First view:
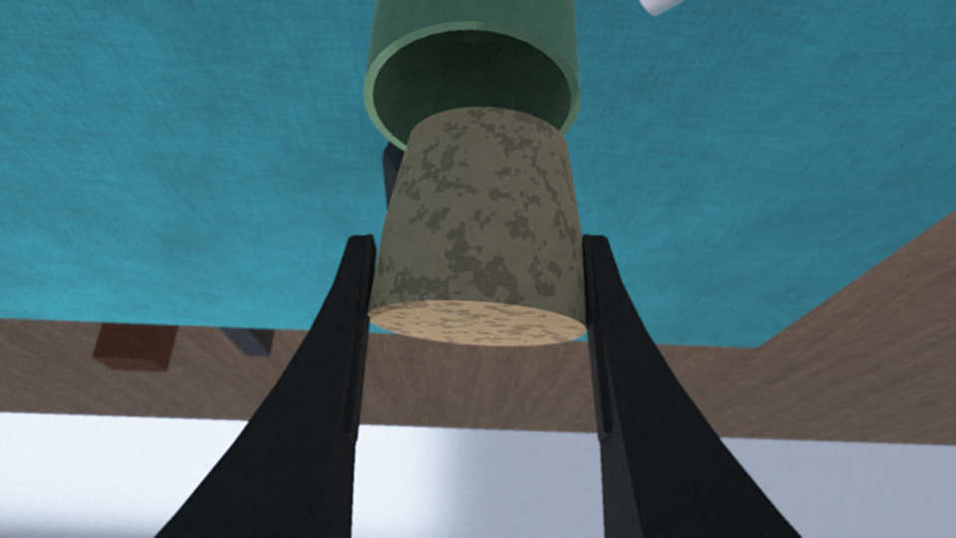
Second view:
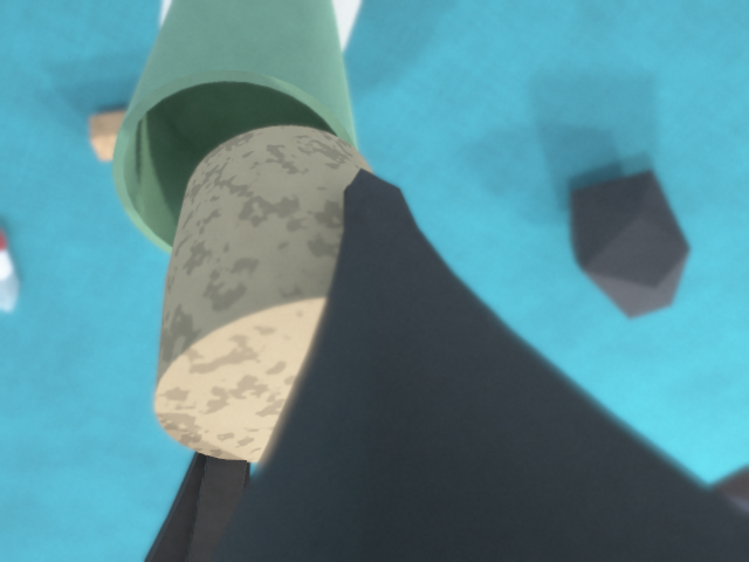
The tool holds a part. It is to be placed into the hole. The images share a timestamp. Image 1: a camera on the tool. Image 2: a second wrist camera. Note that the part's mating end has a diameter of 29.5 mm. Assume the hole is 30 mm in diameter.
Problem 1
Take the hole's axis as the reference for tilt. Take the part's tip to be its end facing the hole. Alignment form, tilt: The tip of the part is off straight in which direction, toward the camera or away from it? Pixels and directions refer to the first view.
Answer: The tip is off straight by 9.1° toward the camera.
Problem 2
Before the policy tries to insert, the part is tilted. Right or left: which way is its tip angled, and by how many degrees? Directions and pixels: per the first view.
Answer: Right, 2.1 degrees
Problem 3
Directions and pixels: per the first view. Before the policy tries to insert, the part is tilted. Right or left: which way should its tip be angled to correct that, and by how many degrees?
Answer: Left, 2.1 degrees
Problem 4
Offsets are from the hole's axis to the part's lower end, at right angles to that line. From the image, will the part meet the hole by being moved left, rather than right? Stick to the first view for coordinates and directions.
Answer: Yes
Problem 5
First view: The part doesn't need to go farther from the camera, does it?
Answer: No, it doesn't.
